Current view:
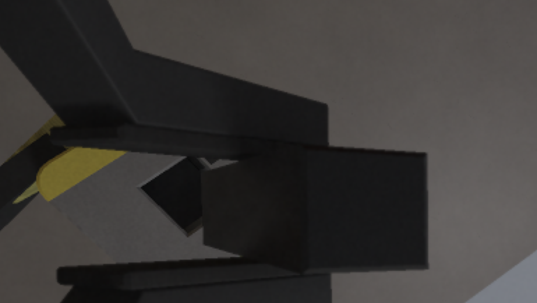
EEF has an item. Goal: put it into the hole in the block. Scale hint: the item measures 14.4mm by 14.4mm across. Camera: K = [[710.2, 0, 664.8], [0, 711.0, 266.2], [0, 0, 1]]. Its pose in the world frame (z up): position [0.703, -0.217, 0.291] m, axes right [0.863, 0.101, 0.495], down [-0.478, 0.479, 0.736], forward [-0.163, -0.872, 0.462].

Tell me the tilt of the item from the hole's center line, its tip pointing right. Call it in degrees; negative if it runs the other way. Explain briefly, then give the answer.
Tip at (242, 209)
50 mm back along its center line: (300, 209)
If it were straight, that would be at (292, 210)
The difference has a component of 7.7 px right
At about 7.24 px/mm, that's 7.7 / 7.24 = 1.1 mm
Its rear end leans asin(1.1 / 50) = 1° that way, so its tip points left
Answer: -1
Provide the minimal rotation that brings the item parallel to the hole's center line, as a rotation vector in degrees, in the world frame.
[-1, 0, 1]
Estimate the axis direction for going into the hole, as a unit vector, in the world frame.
[-0.63, -0.78, 0.01]
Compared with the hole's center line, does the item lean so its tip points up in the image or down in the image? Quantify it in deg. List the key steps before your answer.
Tip at (242, 209)
50 mm back along its center line: (300, 209)
If it were straight, that would be at (292, 210)
The difference has a component of 0.3 px up in the image
At about 6.58 px/mm, that's 0.3 / 6.58 = 0.0 mm
Its rear end leans asin(0.0 / 50) = 0° that way
Answer: 0°
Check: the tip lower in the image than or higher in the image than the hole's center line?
lower
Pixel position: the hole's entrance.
(191, 192)
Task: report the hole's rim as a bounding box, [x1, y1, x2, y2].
[140, 151, 238, 233]
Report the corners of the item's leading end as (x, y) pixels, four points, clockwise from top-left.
(204, 176), (277, 178), (278, 240), (206, 241)
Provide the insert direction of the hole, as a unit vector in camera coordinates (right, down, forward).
[-0.62, -0.07, 0.78]
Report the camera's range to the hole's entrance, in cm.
24.2 cm
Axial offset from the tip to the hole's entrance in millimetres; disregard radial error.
Can't tell exactly when looking along the axis: about 56 to 81 mm. A look from the side would help.
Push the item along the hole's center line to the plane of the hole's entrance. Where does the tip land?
(205, 208)
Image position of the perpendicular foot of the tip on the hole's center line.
(223, 187)
